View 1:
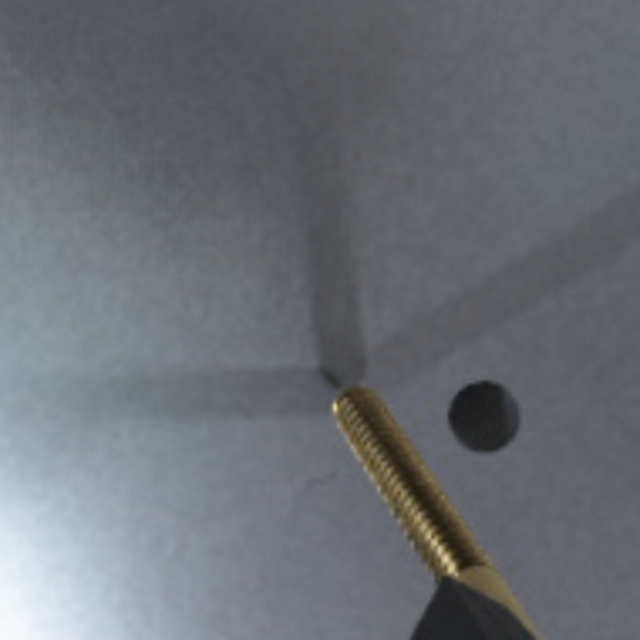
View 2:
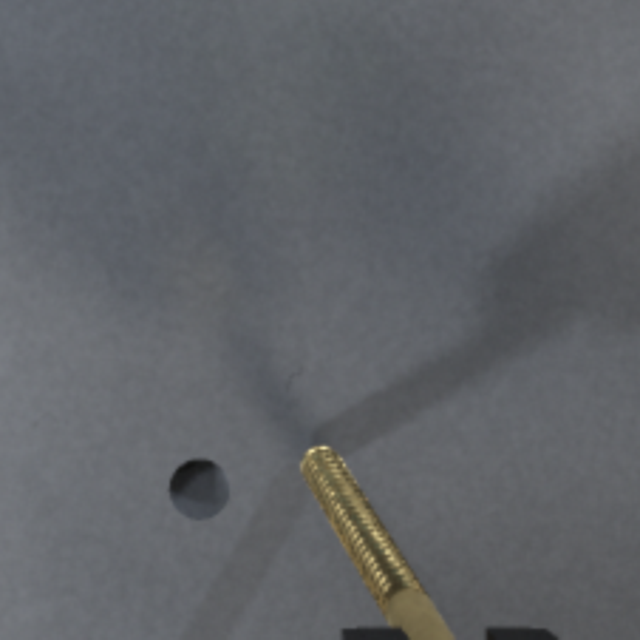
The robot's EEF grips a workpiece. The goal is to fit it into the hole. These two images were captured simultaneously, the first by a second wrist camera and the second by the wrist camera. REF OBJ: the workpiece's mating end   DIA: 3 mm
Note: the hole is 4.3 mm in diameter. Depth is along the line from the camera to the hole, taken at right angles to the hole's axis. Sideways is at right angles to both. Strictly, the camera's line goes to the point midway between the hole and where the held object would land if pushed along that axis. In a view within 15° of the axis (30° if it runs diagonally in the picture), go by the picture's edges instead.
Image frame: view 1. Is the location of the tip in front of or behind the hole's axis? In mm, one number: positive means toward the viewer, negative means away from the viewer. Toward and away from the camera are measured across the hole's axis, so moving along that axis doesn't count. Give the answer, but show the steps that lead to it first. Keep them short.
View 1: tip at (355, 407), hole at (484, 417)
View 2: tip at (321, 466), hole at (199, 489)
Let g be the gap along the axis, d the offset away from view 1's camera, and s the offset to the right in view 1
s ≈ -5.9 mm
In view 1 it looks -3.6 mm out along the axis: 0.7 g + 0.72 d + 0.03 s = -3.6
In view 2 it looks 1.8 mm out along the axis: 0.67 g - 0.59 d + 0.44 s = 1.8
Solving: g = 1.3 mm, d = -6.0 mm
So: 6.0

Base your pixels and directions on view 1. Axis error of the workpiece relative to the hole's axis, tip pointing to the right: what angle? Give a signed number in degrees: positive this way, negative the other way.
0
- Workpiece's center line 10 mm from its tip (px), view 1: (457, 564)
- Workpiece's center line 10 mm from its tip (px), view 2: (396, 590)
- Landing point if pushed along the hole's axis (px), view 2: (312, 452)
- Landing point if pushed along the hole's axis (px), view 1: (345, 391)
